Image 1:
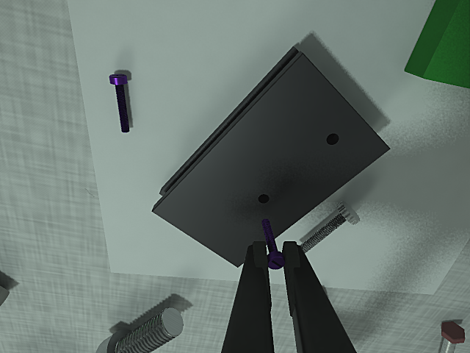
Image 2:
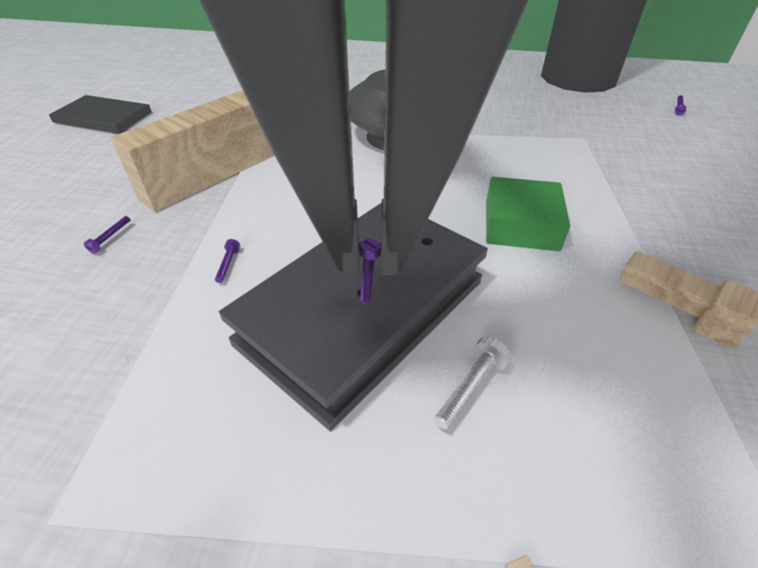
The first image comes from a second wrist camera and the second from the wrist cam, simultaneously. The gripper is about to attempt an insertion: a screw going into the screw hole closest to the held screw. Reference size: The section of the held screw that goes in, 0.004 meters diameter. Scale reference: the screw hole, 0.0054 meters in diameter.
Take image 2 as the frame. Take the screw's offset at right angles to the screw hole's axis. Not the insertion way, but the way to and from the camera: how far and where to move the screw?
9 mm farther from the camera

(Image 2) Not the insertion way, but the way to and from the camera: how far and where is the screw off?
9 mm too close to the camera

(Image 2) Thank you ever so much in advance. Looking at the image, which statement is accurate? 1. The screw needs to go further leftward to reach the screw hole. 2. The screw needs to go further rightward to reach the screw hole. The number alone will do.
1

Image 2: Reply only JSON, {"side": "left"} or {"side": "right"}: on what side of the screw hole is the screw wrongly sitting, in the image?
{"side": "right"}

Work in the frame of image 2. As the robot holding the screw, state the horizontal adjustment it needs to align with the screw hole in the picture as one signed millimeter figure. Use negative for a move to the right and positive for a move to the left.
+1 mm

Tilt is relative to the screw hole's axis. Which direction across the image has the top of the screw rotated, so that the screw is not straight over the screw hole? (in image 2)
Right

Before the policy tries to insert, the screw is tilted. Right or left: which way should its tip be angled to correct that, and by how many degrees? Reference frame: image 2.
Right, 5 degrees
